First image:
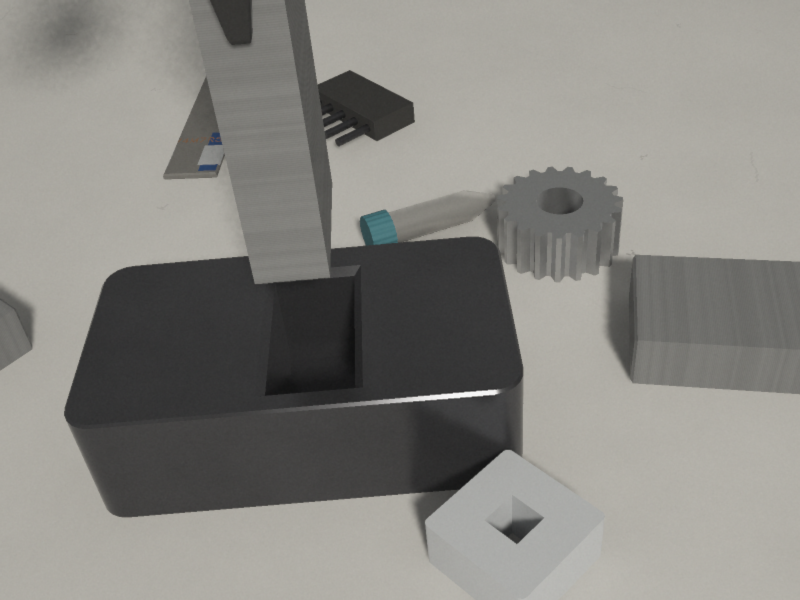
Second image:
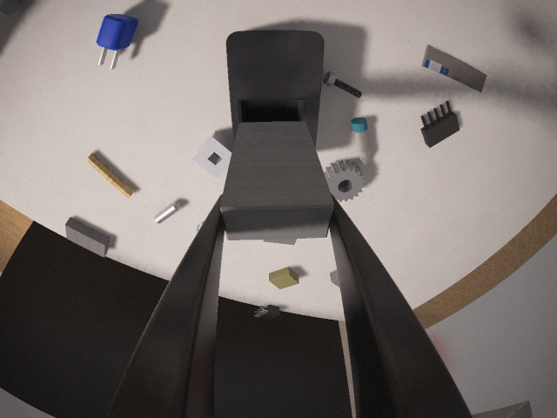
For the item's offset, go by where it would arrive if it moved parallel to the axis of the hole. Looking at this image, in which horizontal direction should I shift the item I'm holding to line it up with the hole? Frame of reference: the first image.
To the left.
